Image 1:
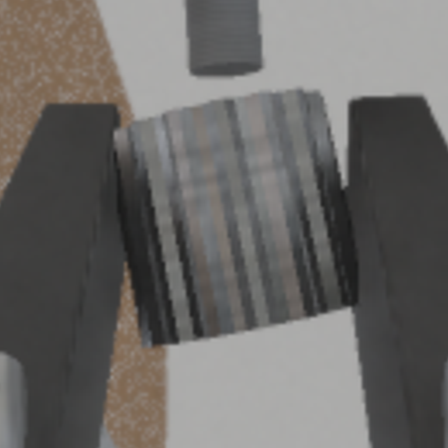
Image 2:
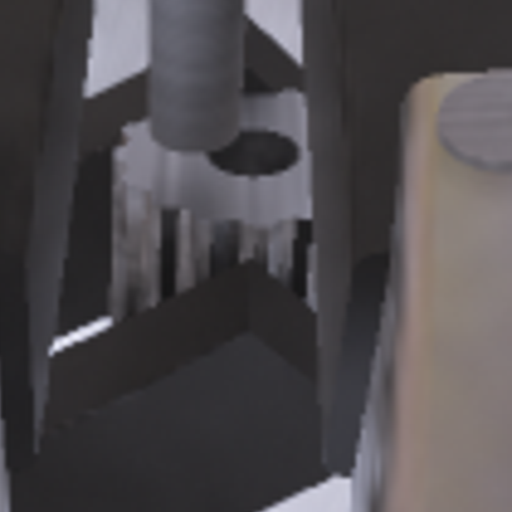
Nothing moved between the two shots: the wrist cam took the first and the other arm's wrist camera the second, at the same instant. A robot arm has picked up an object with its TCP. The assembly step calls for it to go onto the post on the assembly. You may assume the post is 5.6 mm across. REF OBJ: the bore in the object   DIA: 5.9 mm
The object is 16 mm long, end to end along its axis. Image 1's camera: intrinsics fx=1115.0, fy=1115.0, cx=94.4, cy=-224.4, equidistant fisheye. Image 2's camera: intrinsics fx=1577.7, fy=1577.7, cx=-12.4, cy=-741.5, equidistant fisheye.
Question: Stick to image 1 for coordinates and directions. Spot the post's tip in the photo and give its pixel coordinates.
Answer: (226, 70)

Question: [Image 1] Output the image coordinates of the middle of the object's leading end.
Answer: (214, 119)

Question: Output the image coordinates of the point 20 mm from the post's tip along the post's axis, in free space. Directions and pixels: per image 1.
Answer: (241, 337)

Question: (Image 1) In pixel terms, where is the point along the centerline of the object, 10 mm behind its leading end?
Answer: (240, 244)

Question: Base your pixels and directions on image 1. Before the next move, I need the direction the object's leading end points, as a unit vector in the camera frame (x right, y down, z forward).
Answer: [-0.17, -0.87, 0.47]

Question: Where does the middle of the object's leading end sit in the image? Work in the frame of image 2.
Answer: (253, 152)

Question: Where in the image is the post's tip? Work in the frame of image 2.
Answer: (194, 125)

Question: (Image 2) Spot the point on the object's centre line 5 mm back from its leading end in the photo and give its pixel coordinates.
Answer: (249, 216)

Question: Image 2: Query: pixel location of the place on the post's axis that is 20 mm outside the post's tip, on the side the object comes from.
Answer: (185, 345)

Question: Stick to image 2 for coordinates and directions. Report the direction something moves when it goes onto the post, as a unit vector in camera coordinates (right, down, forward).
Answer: [-0.04, -0.99, -0.12]

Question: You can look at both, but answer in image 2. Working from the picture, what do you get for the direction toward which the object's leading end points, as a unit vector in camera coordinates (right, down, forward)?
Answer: [-0.01, -1.00, 0.01]

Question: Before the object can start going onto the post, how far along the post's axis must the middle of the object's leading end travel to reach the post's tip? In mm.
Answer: 3.1 mm

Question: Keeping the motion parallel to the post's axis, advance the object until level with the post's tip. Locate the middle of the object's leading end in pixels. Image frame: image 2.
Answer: (255, 114)

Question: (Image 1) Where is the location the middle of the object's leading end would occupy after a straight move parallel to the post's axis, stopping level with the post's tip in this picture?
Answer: (212, 80)

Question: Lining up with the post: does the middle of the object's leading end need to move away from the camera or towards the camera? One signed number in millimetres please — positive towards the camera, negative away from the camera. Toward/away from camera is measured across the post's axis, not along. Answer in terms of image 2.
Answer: 1.2

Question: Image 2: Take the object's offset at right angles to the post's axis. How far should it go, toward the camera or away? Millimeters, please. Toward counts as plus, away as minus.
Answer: +1.2 mm

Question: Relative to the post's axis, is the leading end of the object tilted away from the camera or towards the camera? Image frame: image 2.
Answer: Away

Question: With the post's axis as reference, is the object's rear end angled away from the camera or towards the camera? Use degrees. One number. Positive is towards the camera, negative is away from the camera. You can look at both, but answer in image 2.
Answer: 8
